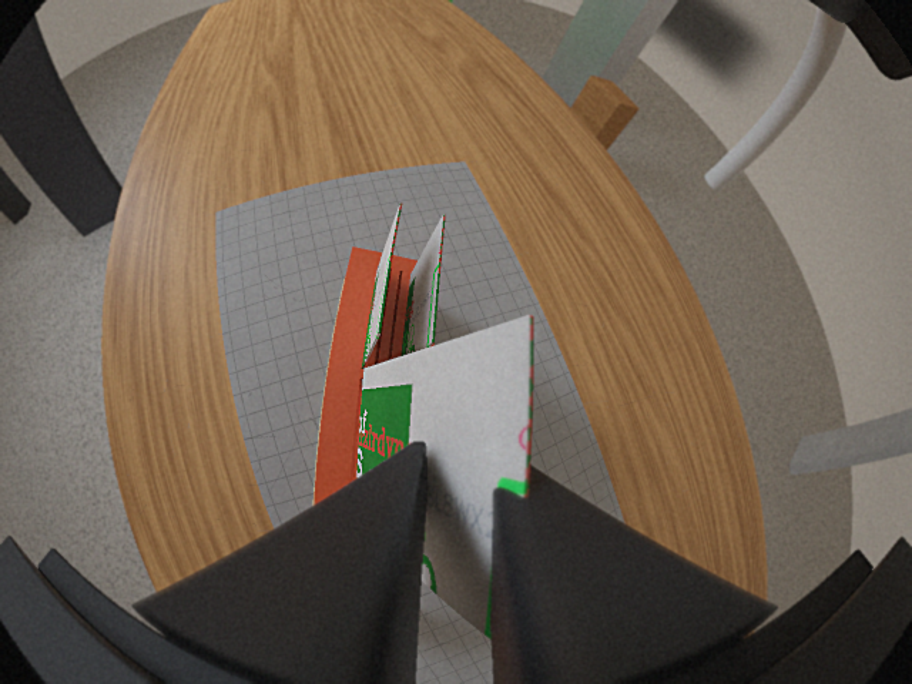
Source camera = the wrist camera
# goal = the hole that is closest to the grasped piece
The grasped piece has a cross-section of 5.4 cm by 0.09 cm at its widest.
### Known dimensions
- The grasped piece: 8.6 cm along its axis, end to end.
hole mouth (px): [355, 438]
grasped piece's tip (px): [359, 441]
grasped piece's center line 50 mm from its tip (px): [416, 465]
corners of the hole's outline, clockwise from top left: [360, 380], [363, 380], [352, 497], [349, 496]
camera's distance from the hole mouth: 15.0 cm
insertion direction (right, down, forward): [-0.36, 0.29, 0.89]
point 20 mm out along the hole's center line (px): [358, 437]

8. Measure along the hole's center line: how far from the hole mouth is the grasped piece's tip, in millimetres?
Hard to tell when looking along the axis: probably 15 to 31 mm. A look from the side would help.
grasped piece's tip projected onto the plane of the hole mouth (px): [354, 441]
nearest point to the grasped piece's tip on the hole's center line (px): [360, 437]

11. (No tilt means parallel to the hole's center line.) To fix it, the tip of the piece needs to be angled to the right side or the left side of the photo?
It needs to be angled to the right side.

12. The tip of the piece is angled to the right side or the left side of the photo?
It is angled to the left side.

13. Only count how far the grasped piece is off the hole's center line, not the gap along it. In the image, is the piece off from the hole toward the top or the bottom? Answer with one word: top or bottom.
bottom

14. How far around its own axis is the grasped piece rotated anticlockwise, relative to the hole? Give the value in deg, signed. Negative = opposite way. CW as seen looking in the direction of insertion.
3

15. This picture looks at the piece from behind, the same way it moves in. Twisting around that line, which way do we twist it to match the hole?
Clockwise.

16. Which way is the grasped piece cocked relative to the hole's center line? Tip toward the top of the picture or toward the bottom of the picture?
up
